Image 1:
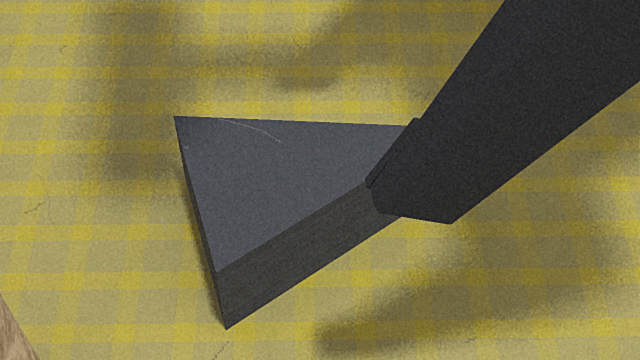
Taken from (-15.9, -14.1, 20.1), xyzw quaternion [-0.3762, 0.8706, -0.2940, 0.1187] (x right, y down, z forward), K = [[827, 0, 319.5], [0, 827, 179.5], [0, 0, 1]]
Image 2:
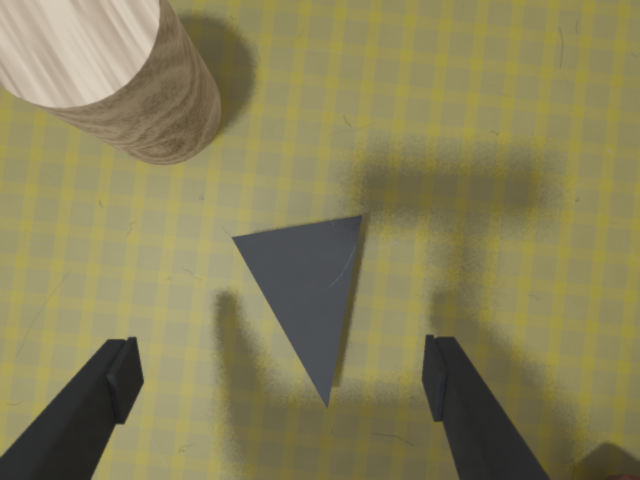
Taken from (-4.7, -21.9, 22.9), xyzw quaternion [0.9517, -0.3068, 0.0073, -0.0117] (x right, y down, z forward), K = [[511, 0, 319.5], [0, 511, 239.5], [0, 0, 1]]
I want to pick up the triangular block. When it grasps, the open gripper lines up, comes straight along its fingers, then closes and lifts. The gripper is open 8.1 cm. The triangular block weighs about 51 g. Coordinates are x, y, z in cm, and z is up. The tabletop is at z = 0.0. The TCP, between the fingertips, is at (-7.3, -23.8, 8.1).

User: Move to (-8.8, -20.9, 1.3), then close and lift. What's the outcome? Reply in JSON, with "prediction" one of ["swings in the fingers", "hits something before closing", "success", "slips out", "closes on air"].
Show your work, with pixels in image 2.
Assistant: Open fingertips: (127, 290) and (319, 289)
Their height above the table: 1.3 cm
Way in: a finger hits the triangular block at (321, 334).
Answer: {"prediction": "hits something before closing"}

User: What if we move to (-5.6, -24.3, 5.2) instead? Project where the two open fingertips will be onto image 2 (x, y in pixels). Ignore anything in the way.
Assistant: (218, 326) and (453, 324)

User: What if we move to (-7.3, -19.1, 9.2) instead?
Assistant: (28, 226) and (330, 225)
